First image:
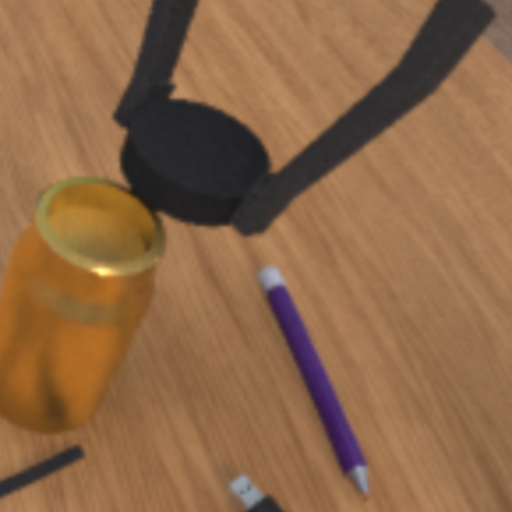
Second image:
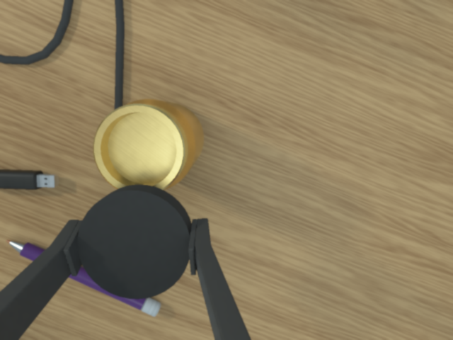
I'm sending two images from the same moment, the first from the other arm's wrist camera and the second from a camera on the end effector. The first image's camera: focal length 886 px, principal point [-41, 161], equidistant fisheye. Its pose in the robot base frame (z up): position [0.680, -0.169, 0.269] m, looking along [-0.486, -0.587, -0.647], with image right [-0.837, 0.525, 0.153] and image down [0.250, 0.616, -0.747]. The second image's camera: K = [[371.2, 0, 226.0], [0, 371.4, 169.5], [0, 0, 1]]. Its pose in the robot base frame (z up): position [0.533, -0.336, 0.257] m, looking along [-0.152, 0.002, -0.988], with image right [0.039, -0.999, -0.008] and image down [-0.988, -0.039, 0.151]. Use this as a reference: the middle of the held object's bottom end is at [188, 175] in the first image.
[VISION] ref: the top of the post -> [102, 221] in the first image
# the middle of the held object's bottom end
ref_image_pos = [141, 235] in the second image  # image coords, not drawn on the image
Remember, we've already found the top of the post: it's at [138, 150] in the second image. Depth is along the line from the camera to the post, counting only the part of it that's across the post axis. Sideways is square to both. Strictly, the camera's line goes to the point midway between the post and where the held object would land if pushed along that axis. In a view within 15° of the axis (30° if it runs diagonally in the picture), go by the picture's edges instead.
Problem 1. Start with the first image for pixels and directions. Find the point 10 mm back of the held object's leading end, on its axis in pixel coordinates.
[198, 152]
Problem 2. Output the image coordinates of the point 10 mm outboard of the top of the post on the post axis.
[110, 198]
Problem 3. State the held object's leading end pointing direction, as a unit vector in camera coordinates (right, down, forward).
[-0.15, 0.75, 0.65]
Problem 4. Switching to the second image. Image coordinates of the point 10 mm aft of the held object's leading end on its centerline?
[135, 243]
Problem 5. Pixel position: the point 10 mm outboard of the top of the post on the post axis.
[133, 153]
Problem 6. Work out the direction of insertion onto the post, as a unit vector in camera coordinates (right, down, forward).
[0.01, -0.15, 0.99]
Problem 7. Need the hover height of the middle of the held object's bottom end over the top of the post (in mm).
3.5
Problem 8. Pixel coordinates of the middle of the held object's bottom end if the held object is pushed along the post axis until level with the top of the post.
[142, 233]
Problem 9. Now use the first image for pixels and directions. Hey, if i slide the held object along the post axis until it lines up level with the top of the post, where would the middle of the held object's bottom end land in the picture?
[185, 182]
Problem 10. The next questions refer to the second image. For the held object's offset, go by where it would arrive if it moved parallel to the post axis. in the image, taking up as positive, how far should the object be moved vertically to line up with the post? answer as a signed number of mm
+39.9 mm
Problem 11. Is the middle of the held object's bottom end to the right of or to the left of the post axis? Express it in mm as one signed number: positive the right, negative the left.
0.7
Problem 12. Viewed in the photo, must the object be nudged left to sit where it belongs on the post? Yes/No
Yes
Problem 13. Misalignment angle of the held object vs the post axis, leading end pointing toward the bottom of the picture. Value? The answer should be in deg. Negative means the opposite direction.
0
